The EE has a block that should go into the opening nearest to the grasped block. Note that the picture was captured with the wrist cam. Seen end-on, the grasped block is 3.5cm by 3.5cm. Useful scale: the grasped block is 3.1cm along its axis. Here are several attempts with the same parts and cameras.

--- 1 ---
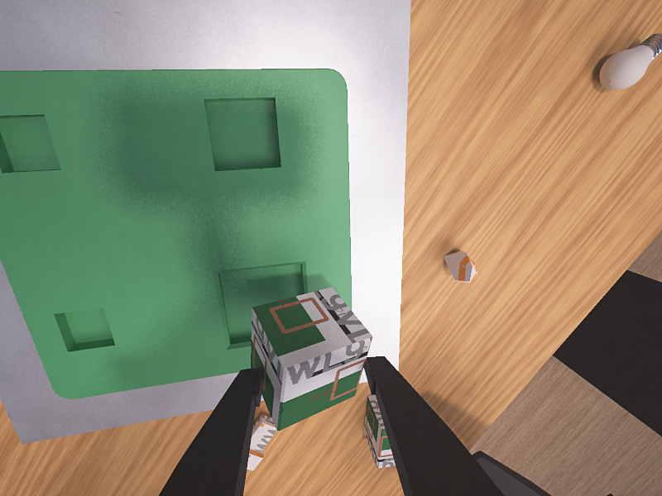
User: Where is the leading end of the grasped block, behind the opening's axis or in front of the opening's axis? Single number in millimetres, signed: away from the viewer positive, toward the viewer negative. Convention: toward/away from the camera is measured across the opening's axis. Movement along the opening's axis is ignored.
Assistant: 0
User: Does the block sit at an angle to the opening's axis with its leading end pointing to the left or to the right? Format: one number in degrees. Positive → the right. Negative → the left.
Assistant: -18
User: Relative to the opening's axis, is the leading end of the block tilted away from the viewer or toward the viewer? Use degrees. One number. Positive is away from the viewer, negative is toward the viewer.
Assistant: -17

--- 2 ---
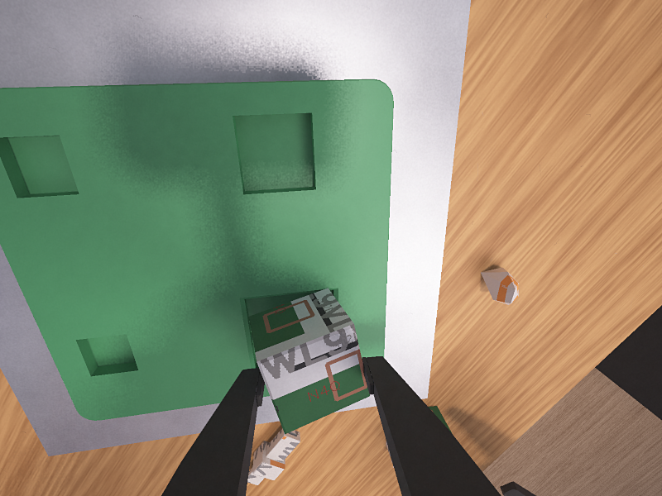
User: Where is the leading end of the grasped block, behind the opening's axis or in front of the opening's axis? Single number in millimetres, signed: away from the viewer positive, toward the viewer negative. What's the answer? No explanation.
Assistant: -2
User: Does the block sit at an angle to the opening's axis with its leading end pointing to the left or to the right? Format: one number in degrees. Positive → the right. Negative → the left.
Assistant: -10
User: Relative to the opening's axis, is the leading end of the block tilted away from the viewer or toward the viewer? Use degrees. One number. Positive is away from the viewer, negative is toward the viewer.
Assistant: 3

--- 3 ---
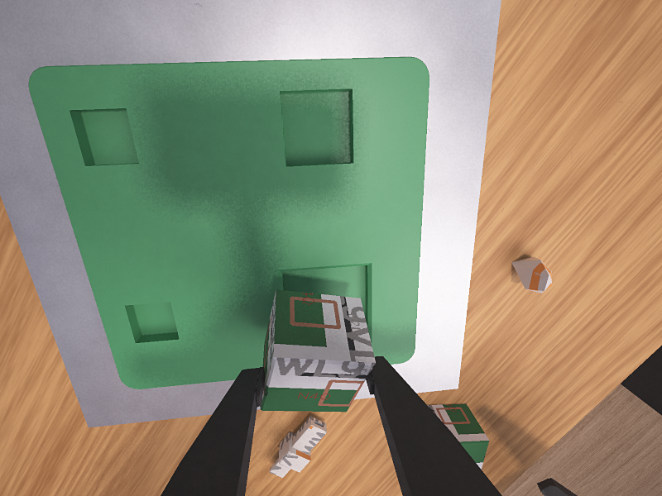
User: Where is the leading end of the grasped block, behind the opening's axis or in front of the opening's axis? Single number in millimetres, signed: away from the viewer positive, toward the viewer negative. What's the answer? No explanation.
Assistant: -1
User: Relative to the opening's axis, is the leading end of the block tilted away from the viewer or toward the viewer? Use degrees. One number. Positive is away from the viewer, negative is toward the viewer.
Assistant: -20

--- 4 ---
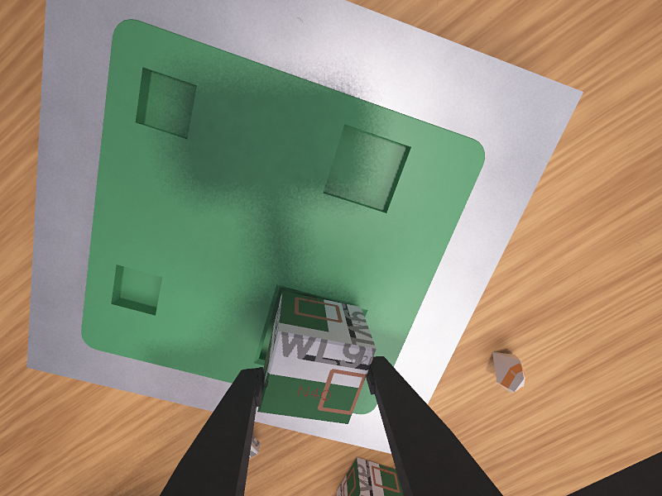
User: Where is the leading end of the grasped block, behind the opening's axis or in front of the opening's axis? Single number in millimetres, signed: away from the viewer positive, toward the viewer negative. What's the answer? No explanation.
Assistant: -5
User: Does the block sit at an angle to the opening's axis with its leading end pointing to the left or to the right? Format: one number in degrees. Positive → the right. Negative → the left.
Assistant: -5
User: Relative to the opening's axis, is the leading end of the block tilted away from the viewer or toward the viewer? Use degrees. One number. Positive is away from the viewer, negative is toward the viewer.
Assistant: -1
